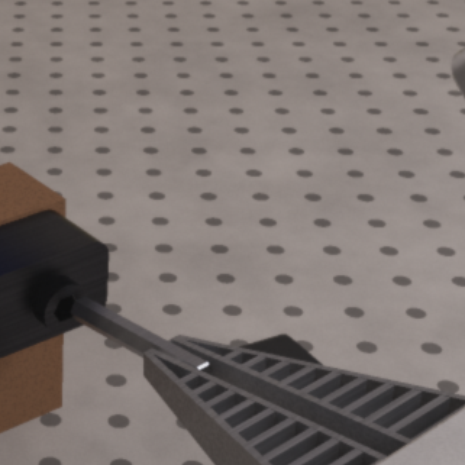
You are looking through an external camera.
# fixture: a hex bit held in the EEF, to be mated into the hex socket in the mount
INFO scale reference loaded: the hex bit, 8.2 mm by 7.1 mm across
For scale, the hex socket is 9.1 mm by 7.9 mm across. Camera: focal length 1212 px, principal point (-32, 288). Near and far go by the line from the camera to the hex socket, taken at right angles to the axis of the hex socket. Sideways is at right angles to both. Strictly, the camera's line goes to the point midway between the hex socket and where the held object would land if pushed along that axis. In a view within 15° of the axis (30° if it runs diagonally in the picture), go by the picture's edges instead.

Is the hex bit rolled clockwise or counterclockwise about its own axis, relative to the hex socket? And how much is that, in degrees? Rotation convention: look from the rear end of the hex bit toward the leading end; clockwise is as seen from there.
0°
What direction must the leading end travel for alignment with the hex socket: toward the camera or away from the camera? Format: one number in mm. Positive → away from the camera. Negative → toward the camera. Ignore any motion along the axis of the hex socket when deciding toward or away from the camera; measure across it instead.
-2.5
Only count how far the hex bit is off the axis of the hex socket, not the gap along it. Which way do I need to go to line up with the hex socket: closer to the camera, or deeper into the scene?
Closer to the camera.
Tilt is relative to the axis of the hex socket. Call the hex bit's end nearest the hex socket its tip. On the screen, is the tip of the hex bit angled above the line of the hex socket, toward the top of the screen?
No
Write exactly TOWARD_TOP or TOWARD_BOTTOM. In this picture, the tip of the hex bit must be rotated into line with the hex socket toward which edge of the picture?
TOWARD_TOP
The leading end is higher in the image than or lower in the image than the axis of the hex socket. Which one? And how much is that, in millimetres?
2.7 mm higher
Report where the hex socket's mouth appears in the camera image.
(66, 308)
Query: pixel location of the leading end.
(79, 307)
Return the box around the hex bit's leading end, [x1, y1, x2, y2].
[71, 297, 87, 317]
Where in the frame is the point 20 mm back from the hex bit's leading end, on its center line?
(122, 331)
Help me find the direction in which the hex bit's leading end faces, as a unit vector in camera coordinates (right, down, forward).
[-0.59, -0.35, 0.72]
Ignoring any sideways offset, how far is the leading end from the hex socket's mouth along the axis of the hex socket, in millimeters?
1.8 mm
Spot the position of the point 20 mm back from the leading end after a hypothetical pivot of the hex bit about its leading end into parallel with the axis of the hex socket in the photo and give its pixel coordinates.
(118, 337)
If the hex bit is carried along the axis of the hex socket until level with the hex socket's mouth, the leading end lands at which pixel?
(75, 305)
